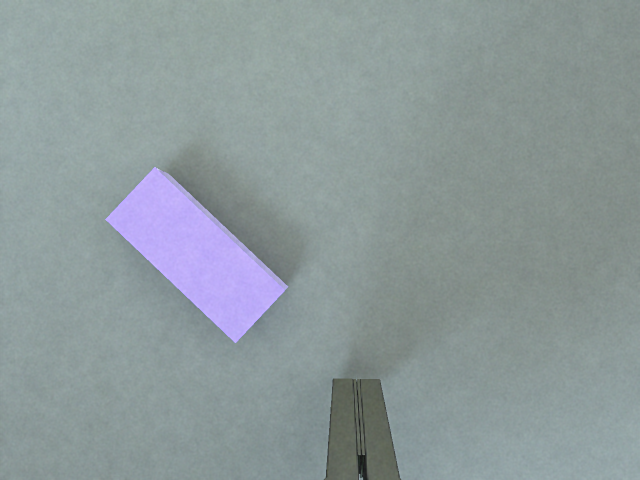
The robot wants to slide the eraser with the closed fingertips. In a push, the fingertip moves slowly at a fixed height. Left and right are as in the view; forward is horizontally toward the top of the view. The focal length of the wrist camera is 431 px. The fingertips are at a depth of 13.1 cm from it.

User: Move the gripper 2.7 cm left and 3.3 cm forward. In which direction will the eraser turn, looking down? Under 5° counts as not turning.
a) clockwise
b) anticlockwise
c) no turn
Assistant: b
